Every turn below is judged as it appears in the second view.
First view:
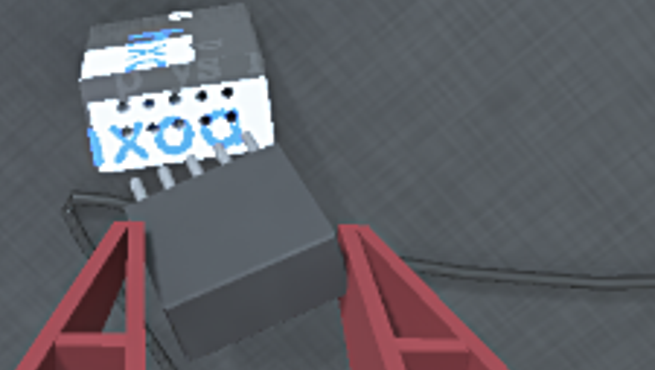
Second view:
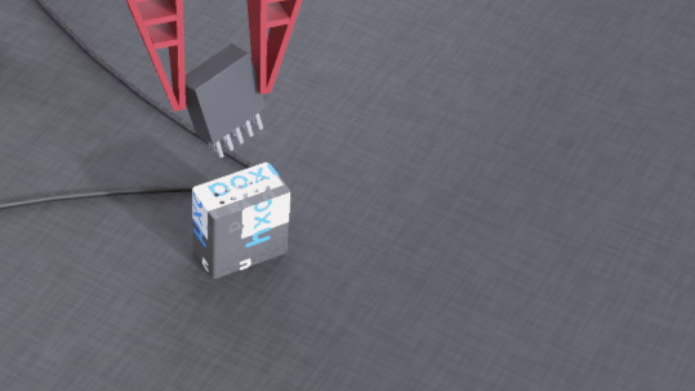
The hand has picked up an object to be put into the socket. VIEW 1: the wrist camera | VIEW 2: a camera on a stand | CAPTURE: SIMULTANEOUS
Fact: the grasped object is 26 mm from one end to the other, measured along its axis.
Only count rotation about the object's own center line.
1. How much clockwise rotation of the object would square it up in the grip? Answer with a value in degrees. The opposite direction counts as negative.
20.8
